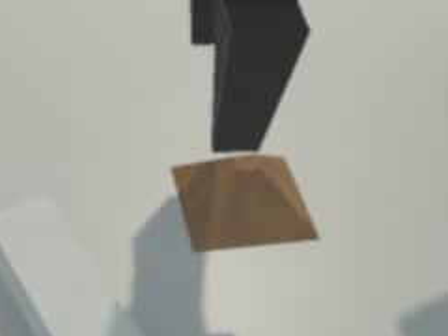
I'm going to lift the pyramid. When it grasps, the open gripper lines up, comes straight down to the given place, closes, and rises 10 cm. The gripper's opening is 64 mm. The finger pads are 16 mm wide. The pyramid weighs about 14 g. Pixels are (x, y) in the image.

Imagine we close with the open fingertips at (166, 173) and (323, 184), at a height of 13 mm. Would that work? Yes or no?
No
